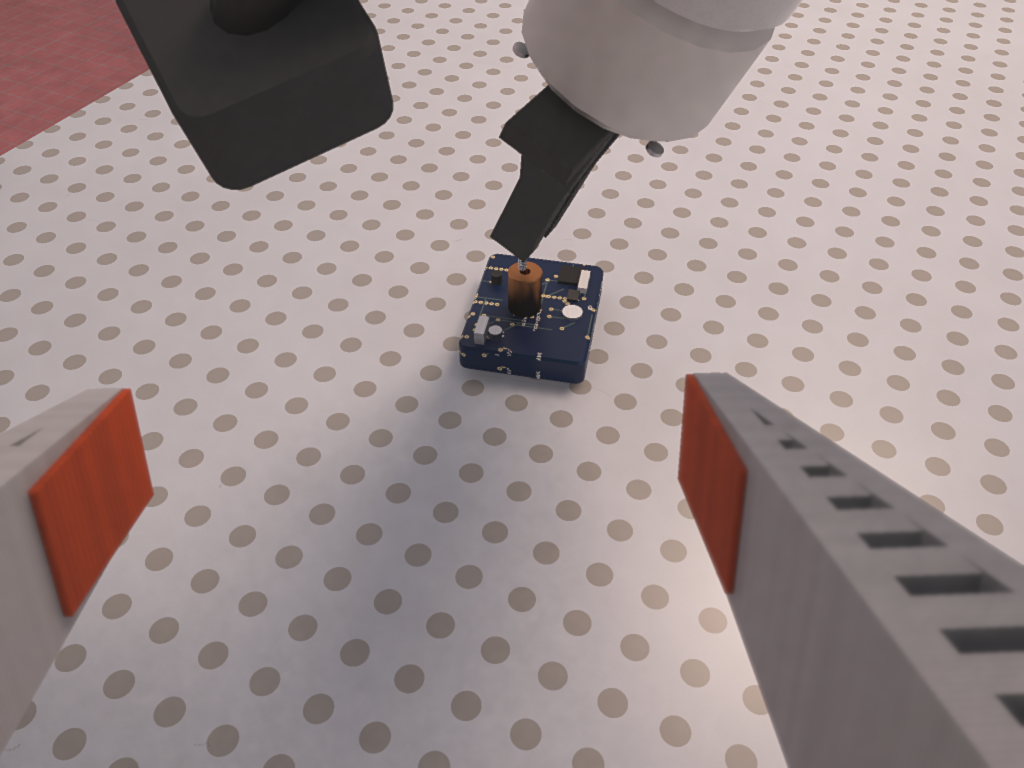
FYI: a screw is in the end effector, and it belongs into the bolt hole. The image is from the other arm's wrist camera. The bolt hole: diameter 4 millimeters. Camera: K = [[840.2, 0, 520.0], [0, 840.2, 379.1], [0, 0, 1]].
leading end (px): [522, 268]
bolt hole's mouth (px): [525, 271]
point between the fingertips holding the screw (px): [523, 231]
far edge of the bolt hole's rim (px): [525, 267]
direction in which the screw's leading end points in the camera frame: [-0.02, 0.69, 0.72]
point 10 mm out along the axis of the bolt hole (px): [525, 248]
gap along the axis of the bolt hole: 3 mm
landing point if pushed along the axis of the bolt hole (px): [522, 274]
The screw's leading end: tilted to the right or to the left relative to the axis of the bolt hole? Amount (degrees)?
Unclear from this view: somewhere between 19° left and 17° right. A closer look or another angle would help.
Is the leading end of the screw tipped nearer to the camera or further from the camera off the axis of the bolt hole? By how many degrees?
Unclear from this view: probably between 14° nearer and 22° further. I'd look again from closer, or from another side.
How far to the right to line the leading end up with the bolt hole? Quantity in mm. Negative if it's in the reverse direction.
1
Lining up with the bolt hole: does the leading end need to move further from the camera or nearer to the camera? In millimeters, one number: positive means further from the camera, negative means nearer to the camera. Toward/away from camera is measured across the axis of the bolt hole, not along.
2
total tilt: 1°
